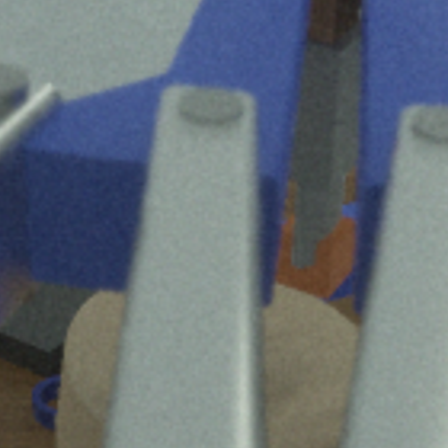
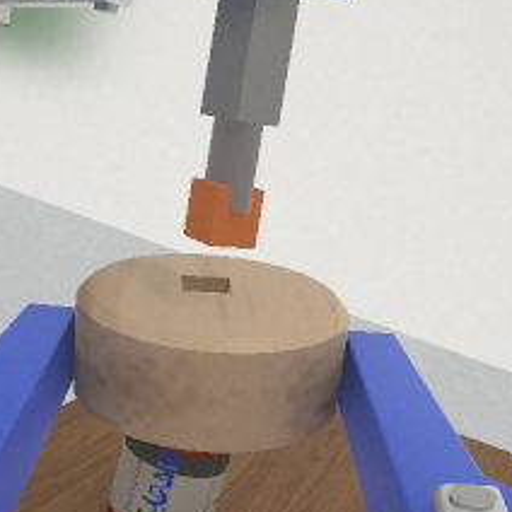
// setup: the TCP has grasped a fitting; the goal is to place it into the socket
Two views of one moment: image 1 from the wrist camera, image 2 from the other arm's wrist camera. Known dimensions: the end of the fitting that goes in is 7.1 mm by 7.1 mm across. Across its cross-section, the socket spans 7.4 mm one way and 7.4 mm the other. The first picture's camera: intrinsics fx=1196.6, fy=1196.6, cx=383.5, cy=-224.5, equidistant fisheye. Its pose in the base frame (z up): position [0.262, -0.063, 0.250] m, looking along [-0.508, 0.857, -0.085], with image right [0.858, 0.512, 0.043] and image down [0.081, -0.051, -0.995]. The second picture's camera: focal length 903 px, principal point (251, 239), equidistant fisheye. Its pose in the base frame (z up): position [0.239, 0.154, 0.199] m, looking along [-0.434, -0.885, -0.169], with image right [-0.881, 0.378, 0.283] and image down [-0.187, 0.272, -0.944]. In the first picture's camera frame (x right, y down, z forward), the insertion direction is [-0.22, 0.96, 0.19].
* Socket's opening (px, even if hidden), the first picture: (219, 364)
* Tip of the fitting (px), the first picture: (313, 277)
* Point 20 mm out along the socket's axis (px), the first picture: (247, 233)
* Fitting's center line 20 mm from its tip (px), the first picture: (324, 139)
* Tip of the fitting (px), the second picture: (218, 242)
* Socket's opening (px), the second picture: (206, 284)
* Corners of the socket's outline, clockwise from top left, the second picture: (181, 274), (229, 278), (232, 293), (181, 290)
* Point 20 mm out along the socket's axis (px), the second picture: (217, 151)
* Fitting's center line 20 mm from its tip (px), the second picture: (242, 93)
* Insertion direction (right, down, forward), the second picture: [-0.09, 0.96, 0.26]
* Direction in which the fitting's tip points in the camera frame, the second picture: [-0.16, 0.98, 0.14]
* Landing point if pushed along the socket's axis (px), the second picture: (212, 312)
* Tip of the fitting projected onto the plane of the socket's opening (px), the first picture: (298, 338)
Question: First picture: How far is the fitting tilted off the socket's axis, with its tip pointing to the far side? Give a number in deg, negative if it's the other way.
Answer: 1
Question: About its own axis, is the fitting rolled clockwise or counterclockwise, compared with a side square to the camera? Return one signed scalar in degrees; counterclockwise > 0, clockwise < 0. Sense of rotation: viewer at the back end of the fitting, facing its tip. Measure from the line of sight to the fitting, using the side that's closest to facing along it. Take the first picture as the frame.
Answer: -23
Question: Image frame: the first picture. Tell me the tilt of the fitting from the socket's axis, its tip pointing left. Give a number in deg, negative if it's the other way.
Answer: -8
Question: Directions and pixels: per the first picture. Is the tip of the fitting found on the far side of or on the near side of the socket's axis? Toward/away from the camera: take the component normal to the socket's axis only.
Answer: Far side
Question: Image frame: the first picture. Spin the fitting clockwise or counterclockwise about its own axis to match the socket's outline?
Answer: Clockwise
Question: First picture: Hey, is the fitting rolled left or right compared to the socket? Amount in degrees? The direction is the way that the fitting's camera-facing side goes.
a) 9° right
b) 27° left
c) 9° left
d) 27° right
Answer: d
